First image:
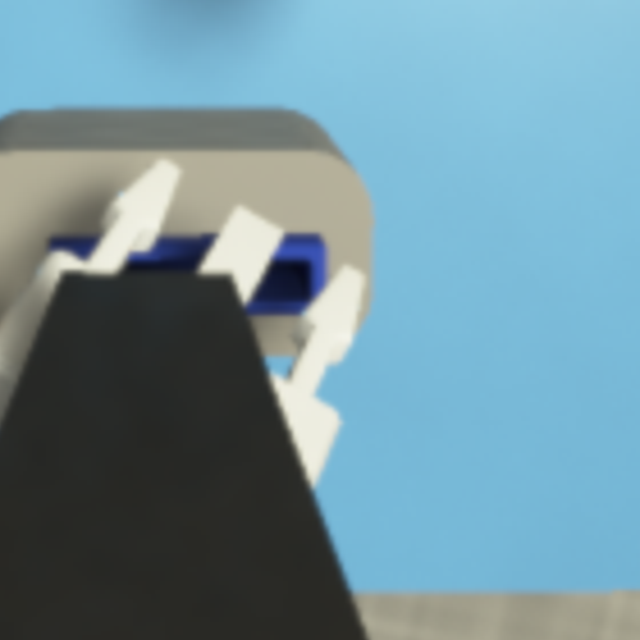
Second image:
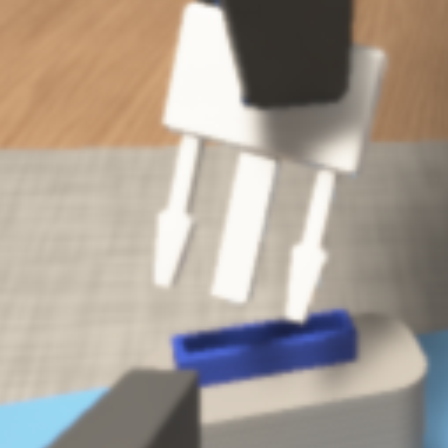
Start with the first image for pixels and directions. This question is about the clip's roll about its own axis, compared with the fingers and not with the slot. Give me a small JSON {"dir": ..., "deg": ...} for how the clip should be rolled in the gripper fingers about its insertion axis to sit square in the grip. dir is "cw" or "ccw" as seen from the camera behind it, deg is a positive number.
{"dir": "ccw", "deg": 24}

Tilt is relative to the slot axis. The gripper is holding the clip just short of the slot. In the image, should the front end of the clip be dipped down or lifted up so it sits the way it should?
down

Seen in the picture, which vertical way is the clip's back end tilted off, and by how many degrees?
Down, 18°

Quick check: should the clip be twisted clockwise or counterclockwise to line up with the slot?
counterclockwise

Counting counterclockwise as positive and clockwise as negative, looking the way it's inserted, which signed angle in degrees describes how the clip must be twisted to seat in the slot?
28°

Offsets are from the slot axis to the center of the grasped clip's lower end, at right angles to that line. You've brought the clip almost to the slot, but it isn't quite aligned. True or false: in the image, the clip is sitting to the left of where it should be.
False

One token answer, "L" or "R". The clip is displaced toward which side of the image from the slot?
R

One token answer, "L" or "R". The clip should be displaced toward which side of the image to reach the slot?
L

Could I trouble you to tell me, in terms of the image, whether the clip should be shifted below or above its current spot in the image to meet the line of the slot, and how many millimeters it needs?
Below, 8 mm

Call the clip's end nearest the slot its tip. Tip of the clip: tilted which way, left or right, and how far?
19° to the right

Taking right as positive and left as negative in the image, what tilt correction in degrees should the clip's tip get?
-19°

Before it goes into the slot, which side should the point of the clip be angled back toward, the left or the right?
It should be angled back toward the left.
